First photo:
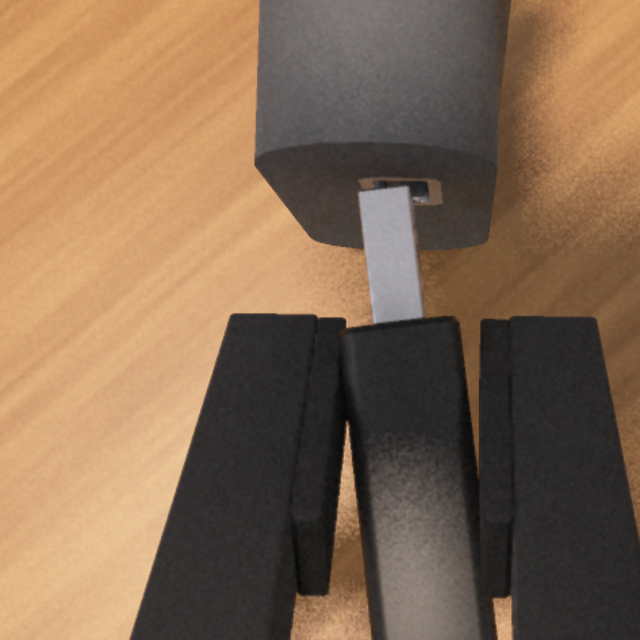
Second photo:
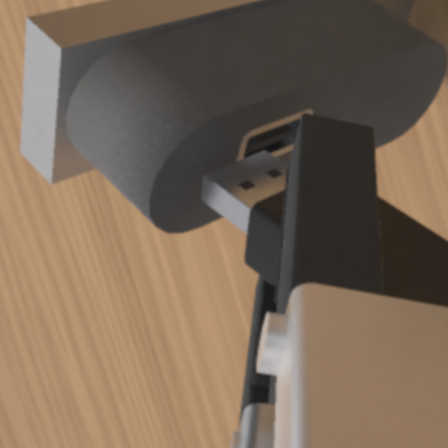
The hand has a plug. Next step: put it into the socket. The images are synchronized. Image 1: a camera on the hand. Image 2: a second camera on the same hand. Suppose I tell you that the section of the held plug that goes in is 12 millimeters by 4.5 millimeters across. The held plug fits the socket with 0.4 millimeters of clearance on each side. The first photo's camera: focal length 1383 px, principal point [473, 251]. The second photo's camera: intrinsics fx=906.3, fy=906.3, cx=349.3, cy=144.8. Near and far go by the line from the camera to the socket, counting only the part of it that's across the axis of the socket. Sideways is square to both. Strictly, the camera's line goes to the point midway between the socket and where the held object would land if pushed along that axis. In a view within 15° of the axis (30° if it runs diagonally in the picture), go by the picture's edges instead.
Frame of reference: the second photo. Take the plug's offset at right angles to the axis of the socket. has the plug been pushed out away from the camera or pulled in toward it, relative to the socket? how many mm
pulled in toward the camera, 7 mm

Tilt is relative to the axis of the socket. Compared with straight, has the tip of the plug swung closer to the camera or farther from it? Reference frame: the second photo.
farther

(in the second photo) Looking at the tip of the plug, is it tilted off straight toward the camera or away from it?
Away

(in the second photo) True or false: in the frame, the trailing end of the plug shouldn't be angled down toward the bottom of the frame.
False

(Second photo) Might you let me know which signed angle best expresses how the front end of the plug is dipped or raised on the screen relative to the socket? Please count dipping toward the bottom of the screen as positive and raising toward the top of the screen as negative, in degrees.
+5°
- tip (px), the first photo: [386, 198]
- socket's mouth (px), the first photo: [402, 192]
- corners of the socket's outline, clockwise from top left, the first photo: [371, 179], [427, 180], [430, 203], [379, 202]
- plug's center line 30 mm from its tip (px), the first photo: [425, 530]
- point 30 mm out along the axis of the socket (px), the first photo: [397, 499]
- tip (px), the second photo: [233, 174]
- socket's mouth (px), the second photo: [275, 139]
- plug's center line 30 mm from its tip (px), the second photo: [386, 281]
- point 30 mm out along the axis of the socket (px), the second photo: [417, 257]
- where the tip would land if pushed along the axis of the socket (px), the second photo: [222, 164]
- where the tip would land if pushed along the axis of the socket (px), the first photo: [387, 171]
